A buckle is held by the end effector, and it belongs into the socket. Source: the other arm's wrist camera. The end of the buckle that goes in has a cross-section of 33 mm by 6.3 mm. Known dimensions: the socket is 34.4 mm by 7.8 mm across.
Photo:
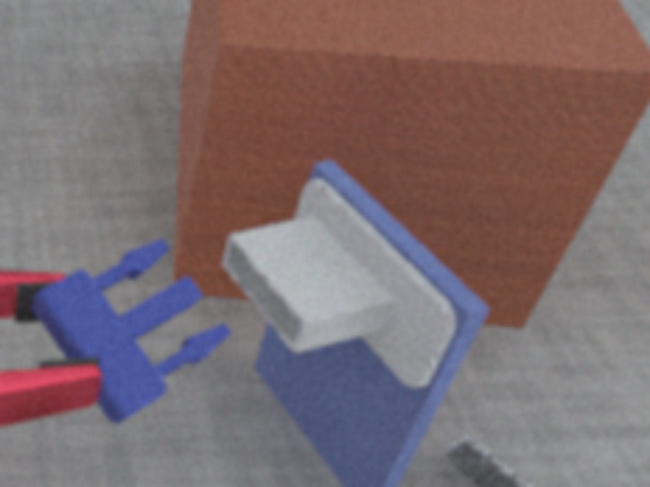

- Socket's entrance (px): (261, 291)
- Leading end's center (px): (191, 290)
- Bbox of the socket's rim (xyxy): [226, 241, 301, 346]
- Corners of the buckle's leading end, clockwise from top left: (162, 238), (232, 333), (221, 342), (153, 249)
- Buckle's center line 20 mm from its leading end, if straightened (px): (119, 307)
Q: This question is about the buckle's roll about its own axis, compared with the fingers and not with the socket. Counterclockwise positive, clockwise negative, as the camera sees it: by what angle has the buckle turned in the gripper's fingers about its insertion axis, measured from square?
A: -29.3°
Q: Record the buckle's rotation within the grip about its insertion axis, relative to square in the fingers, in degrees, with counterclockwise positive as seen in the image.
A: -29.3°
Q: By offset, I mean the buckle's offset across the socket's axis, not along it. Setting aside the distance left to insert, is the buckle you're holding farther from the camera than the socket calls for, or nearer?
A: Nearer
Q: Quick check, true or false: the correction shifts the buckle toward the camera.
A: False
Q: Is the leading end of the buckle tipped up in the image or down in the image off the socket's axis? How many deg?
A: 15.1° up
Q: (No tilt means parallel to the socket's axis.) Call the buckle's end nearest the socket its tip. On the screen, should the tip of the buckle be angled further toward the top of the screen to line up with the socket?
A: No
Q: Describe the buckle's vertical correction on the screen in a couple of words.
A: Move it down
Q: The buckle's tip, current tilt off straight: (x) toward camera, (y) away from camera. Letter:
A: y
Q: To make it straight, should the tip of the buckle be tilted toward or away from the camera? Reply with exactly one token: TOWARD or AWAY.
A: TOWARD
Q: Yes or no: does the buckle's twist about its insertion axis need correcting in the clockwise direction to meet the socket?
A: No
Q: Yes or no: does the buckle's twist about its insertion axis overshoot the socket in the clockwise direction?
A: Yes
